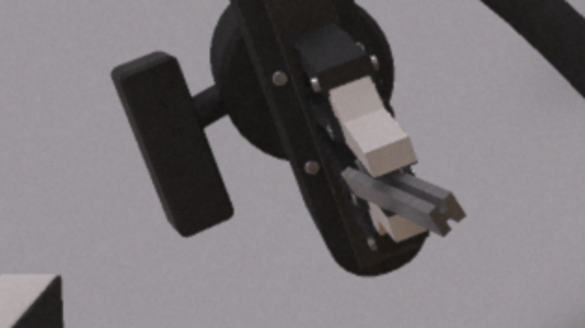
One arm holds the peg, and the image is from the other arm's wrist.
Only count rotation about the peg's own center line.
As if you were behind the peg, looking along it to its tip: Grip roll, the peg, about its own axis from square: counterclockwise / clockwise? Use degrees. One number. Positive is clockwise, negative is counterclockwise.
16

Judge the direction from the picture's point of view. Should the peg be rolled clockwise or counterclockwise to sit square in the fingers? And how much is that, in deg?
clockwise, 16 degrees

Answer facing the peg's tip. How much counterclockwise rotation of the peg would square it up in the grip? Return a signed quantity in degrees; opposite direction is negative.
-16
